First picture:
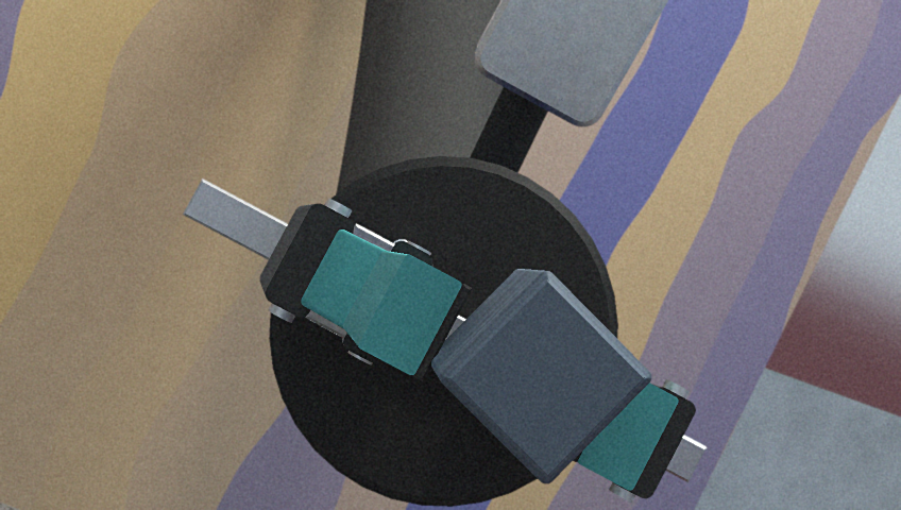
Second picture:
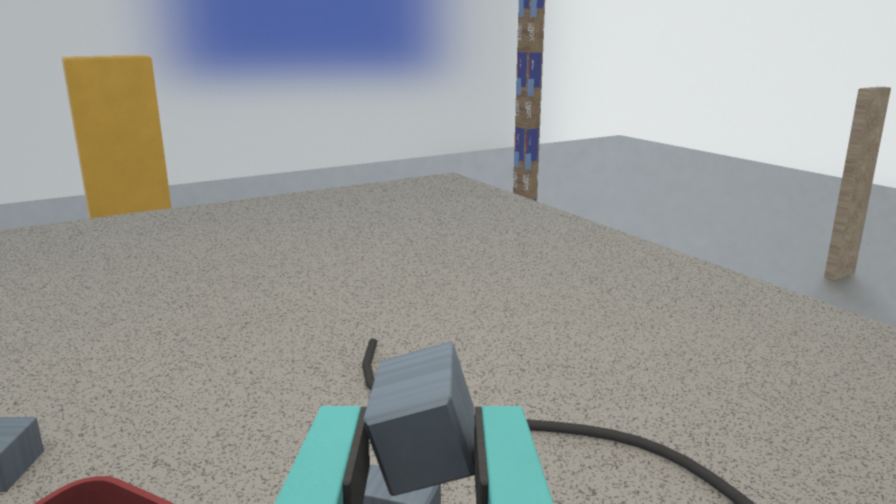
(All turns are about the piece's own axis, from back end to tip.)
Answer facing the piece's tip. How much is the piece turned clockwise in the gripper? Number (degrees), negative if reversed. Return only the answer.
17

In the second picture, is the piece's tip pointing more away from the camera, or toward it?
away

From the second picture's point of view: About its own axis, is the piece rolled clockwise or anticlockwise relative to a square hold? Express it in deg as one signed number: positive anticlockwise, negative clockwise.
17

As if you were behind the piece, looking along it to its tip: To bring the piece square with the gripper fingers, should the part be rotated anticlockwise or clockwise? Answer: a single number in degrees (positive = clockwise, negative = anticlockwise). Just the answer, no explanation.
17
